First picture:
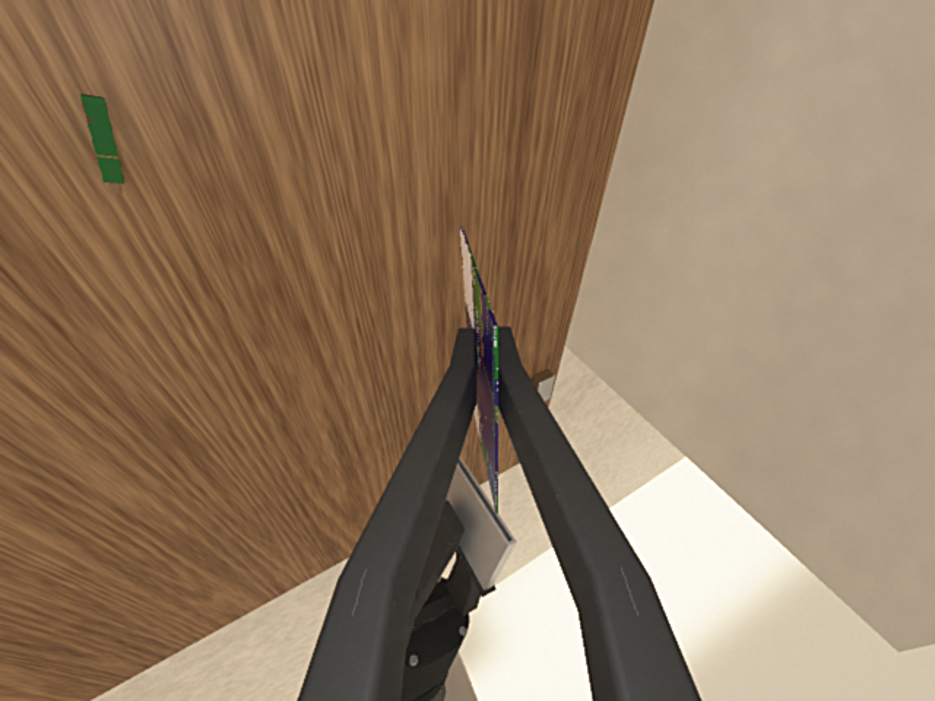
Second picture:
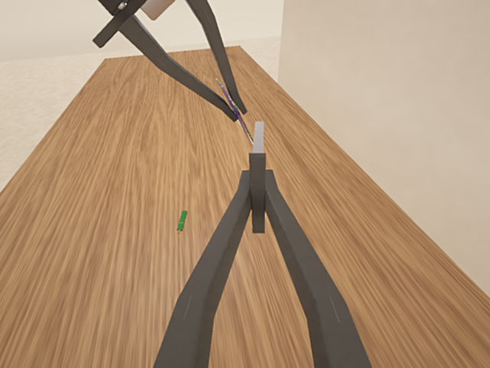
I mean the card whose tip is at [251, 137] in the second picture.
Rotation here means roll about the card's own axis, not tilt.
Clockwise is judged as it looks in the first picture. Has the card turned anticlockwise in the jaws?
Yes
